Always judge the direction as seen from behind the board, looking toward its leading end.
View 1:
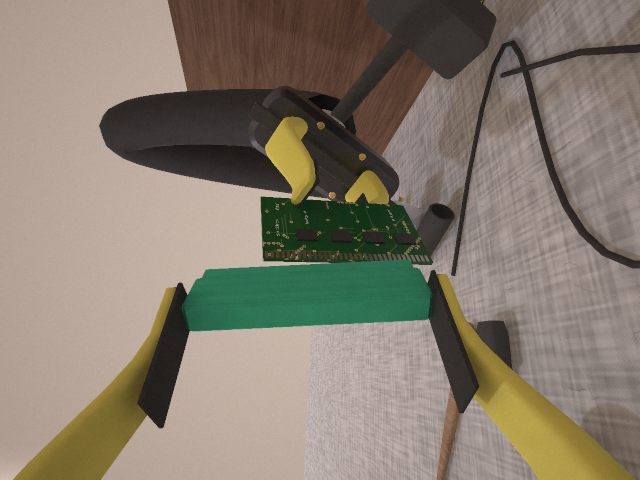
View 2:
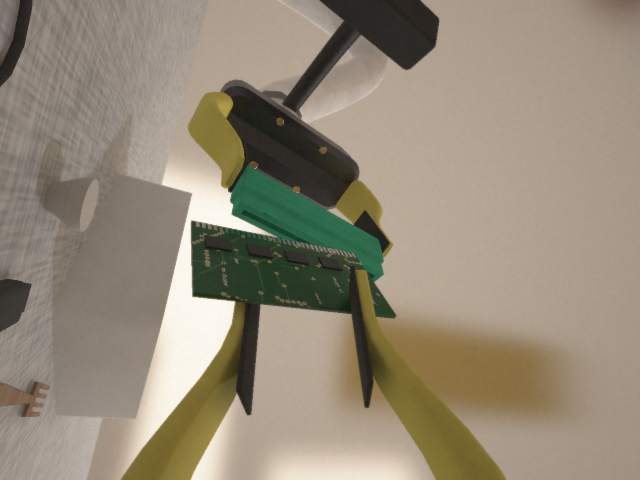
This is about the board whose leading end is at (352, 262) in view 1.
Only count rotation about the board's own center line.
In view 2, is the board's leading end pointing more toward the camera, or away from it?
Away
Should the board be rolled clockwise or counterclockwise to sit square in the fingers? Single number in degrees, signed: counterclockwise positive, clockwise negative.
26
